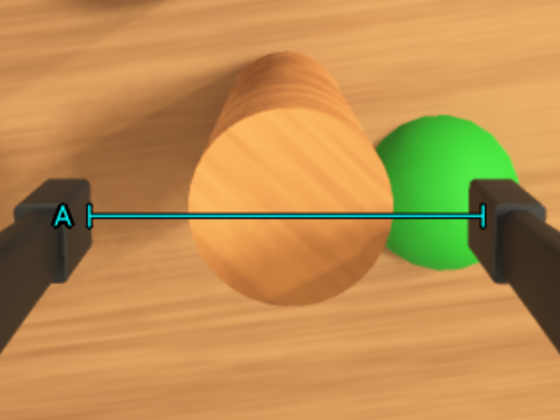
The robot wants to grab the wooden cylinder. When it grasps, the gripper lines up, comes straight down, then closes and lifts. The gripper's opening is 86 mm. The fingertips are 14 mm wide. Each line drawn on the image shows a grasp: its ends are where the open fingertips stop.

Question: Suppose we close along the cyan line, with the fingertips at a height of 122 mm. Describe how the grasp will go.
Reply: The fingers miss it, and close on air.
